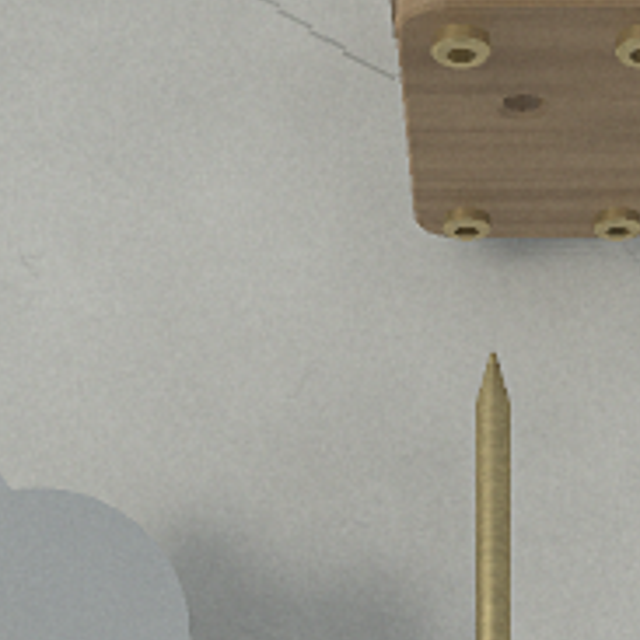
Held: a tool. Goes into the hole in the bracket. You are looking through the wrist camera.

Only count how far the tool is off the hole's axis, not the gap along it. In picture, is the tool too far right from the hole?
No

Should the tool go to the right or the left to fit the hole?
It should go to the right.

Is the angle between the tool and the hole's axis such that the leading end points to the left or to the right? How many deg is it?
0.0 deg

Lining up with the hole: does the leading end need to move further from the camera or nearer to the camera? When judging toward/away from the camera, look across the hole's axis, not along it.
further

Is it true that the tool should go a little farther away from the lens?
Yes

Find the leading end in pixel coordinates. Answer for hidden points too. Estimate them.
(493, 352)

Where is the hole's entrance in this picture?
(522, 107)

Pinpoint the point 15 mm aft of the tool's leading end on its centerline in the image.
(493, 518)

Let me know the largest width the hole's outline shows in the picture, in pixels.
41 px

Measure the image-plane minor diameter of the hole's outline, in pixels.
19 px

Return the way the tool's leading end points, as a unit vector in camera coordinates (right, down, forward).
[0.00, -0.99, 0.17]

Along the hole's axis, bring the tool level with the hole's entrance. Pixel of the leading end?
(493, 92)
